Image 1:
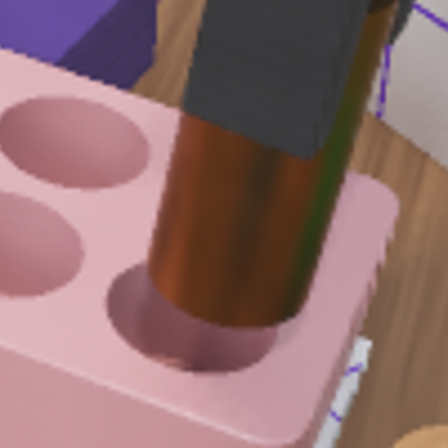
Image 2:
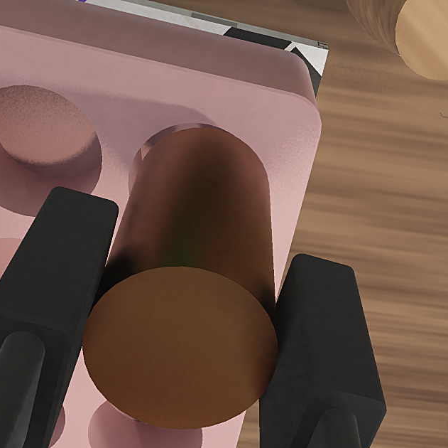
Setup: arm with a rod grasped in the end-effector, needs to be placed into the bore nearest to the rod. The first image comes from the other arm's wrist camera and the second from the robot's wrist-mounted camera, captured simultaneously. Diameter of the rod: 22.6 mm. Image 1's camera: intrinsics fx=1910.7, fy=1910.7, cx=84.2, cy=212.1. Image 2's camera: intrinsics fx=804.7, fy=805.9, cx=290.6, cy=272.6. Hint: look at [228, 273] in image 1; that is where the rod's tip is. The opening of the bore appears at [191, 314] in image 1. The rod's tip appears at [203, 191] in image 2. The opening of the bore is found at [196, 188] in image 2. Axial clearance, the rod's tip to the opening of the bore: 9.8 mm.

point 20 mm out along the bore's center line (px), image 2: [188, 235]
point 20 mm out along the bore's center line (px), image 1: [221, 201]
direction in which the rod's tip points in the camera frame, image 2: [-0.04, -0.47, 0.88]
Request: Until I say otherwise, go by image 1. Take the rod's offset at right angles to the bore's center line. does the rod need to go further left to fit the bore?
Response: yes
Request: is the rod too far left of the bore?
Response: no
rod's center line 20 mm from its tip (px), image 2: [195, 243]
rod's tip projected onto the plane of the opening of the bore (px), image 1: [213, 327]
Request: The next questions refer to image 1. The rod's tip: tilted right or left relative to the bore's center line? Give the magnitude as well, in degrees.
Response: 0 deg
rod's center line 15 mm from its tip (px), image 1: [252, 186]
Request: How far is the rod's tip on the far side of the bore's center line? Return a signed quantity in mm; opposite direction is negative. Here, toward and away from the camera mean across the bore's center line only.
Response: -1.6
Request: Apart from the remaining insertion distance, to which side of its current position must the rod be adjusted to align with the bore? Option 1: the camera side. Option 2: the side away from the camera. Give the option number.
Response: 2
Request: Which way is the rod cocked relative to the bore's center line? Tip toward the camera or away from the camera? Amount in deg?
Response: 0 deg
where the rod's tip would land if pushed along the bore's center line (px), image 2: [205, 171]
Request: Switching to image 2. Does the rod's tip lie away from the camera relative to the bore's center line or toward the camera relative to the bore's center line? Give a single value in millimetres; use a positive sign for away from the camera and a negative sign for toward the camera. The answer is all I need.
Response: -3.6
